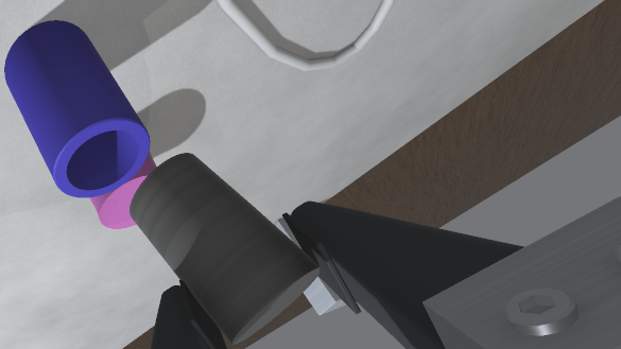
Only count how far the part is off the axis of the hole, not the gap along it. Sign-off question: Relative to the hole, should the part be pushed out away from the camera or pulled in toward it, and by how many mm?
Out away from the camera, 14.9 mm

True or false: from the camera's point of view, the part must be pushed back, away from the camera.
True

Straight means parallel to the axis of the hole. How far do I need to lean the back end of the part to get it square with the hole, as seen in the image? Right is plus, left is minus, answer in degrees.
-11°

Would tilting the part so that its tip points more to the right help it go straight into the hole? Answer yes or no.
yes

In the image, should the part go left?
Yes

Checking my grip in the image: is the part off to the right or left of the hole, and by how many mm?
Right, 9.5 mm

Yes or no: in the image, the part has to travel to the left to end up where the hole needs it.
Yes
